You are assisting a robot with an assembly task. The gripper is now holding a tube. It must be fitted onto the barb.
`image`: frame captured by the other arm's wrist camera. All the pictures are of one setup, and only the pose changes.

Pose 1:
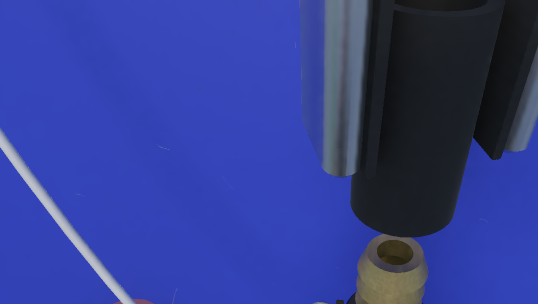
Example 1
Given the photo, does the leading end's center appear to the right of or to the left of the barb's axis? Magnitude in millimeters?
0 mm
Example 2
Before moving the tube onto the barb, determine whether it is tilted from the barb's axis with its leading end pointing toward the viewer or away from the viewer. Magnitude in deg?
0.0°
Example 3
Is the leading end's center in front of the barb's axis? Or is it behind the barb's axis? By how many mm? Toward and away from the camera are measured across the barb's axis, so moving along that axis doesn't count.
0 mm
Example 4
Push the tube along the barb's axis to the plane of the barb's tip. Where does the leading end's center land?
(395, 252)

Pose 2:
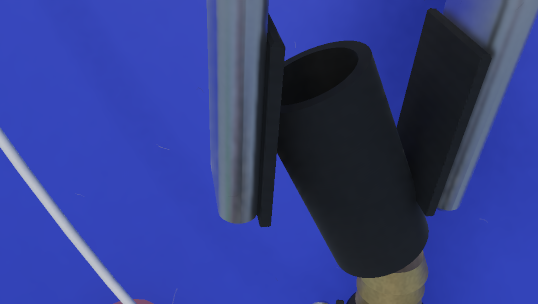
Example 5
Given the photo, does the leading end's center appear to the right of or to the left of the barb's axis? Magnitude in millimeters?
left, 3 mm
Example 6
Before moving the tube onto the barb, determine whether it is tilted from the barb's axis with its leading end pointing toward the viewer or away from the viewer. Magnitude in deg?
away, 5.2°
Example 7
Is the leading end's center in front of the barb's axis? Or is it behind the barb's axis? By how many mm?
in front, 1 mm
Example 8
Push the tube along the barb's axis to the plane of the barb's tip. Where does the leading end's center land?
(378, 254)

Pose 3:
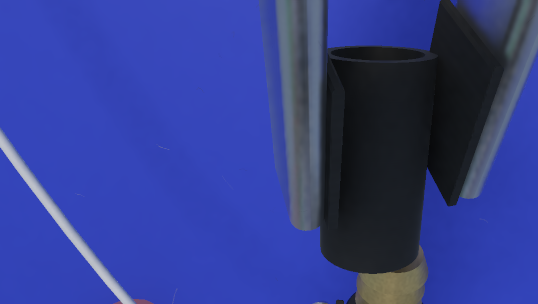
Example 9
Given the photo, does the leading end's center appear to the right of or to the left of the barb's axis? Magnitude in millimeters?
left, 6 mm
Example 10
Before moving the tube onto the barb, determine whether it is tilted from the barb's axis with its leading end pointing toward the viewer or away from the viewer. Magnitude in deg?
toward, 13.5°
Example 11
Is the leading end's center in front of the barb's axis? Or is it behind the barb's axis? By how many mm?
in front, 2 mm
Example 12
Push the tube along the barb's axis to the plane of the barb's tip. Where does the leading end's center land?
(368, 256)

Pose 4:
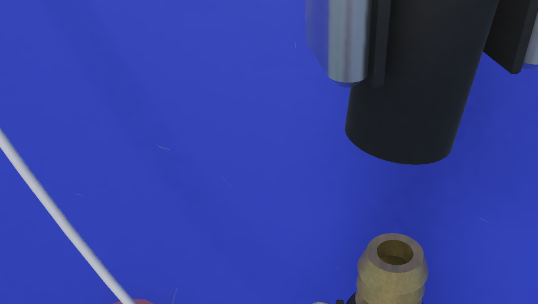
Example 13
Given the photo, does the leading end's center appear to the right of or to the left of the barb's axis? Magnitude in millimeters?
left, 2 mm
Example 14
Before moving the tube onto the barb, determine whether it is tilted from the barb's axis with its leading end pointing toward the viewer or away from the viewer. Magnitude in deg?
toward, 3.3°
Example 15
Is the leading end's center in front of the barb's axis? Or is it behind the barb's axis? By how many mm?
behind, 5 mm
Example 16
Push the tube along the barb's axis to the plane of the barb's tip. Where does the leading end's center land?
(386, 235)

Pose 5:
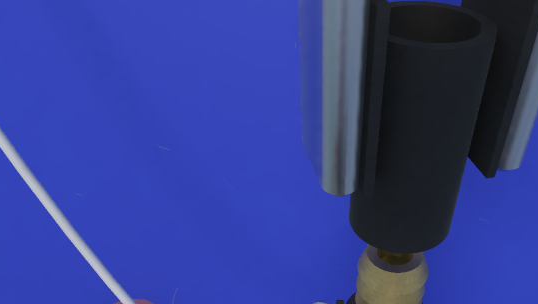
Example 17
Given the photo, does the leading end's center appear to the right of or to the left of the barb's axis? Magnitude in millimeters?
0 mm
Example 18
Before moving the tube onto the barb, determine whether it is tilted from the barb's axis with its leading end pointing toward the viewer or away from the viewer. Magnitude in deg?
away, 0.1°
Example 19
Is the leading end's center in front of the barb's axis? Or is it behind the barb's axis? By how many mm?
0 mm
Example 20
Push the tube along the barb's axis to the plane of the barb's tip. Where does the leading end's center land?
(394, 252)

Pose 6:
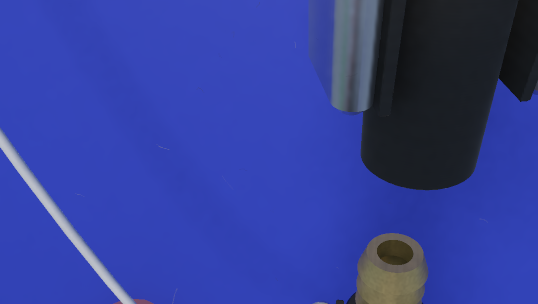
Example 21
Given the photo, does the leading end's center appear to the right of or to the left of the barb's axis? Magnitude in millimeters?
right, 2 mm
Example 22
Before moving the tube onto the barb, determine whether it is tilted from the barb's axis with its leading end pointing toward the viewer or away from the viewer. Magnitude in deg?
0.0°
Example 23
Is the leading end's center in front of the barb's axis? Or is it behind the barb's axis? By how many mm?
in front, 1 mm
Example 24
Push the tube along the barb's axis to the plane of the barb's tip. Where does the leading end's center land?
(402, 256)

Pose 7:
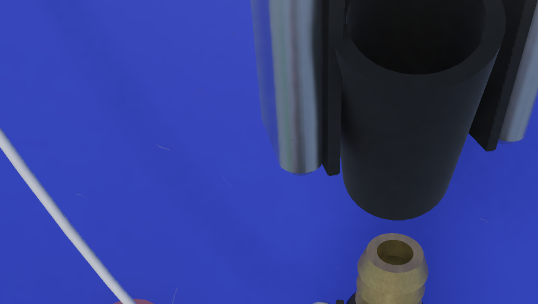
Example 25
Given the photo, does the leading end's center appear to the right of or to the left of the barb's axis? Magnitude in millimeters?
left, 2 mm
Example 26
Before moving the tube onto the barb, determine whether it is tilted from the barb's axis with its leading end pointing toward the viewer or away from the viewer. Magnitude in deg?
away, 28.3°
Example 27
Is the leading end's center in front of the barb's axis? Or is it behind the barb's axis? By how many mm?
behind, 2 mm
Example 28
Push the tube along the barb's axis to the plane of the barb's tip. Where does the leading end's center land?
(386, 246)

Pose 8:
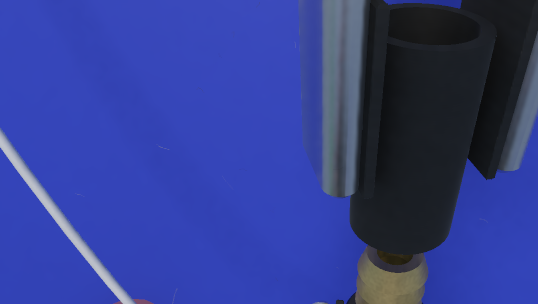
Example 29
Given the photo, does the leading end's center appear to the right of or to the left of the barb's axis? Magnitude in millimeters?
0 mm
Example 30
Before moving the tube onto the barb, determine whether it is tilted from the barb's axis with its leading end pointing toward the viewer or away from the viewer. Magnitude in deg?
0.0°
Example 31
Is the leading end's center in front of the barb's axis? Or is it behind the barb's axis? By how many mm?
0 mm
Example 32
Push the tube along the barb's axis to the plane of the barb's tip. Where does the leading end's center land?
(395, 252)
